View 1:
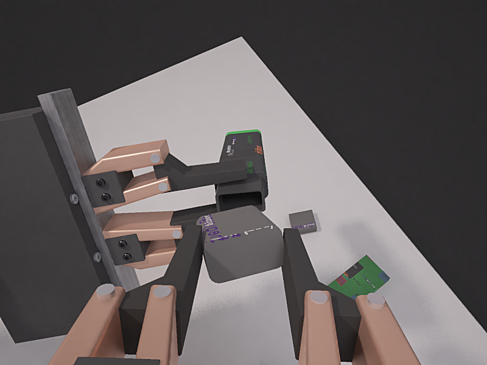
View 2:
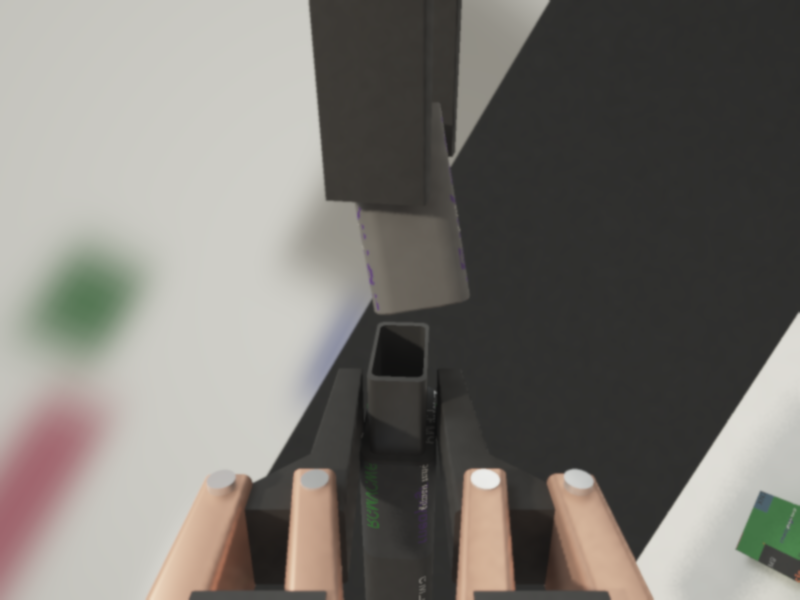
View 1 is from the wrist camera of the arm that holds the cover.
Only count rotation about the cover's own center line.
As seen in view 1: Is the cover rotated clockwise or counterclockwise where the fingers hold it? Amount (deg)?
Counterclockwise, 11.5°
